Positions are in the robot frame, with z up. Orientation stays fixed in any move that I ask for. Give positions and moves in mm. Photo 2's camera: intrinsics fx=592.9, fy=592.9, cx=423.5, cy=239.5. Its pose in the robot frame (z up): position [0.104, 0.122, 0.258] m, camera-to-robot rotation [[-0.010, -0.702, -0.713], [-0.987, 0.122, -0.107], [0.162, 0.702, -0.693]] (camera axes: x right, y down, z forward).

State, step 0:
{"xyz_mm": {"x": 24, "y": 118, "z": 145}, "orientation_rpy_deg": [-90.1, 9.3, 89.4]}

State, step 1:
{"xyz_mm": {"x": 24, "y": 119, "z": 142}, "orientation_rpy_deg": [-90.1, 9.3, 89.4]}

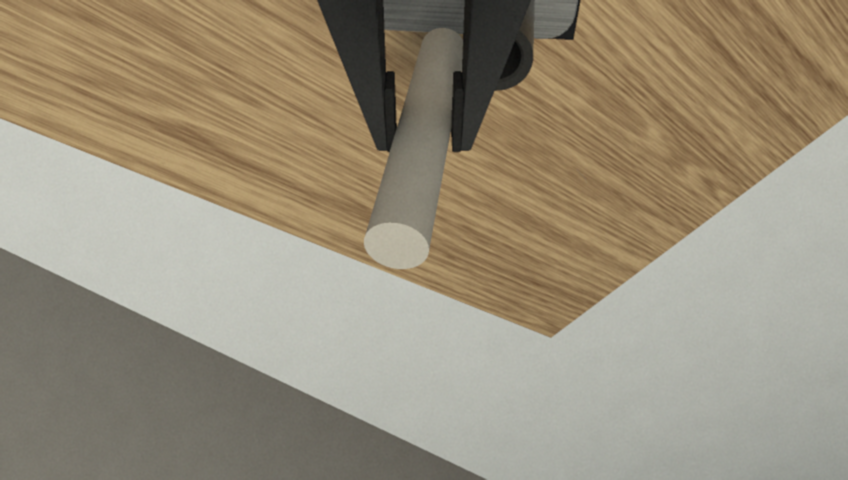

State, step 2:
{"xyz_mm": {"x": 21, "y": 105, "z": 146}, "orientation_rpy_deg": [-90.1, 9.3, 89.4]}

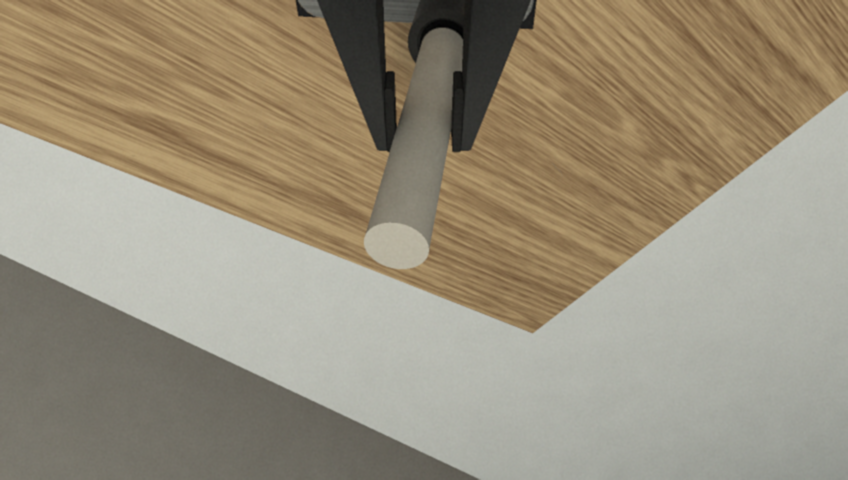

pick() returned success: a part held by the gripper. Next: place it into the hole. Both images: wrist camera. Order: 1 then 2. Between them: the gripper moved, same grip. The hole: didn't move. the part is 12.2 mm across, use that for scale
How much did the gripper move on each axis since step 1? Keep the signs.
{"x": -3, "y": -14, "z": 4}
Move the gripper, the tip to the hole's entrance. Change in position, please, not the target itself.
{"x": 1, "y": 0, "z": -1}
